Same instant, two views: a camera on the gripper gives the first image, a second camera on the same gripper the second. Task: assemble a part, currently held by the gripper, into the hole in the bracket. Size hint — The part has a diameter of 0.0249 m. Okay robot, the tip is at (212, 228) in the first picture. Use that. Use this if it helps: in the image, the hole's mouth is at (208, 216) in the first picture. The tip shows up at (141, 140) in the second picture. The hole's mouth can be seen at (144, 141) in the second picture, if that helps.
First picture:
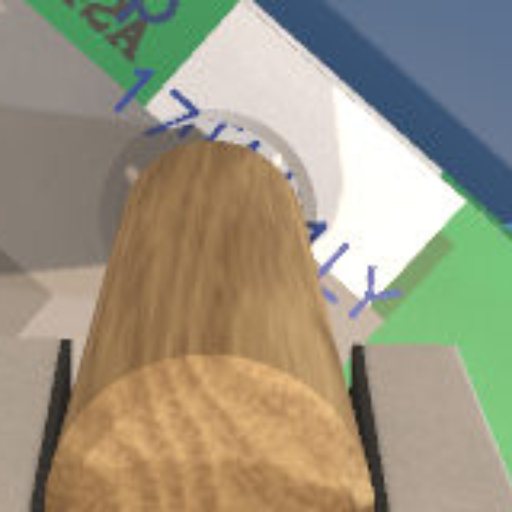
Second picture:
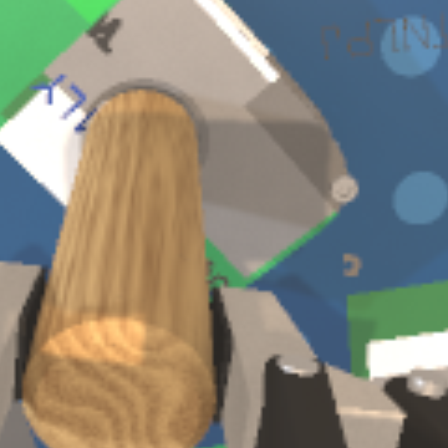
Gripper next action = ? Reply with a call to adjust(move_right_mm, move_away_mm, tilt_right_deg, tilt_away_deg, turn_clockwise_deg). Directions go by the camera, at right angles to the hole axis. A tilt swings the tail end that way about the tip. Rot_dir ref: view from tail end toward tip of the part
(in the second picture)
adjust(0.6, 1.1, 0, 0, 0)

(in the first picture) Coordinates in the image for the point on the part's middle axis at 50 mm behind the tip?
(211, 334)

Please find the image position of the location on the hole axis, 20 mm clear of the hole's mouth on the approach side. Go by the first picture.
(207, 251)

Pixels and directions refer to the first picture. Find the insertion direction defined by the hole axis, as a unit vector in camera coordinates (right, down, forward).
[0.04, -0.08, 1.00]

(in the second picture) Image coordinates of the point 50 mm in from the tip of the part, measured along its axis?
(133, 237)

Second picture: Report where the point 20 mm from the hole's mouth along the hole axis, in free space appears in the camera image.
(141, 173)

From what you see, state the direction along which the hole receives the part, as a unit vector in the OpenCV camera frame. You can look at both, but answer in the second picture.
[0.05, -0.53, 0.85]

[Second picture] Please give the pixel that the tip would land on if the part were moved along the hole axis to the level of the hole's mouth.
(142, 136)

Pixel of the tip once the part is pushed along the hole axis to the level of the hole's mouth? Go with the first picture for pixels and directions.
(212, 224)
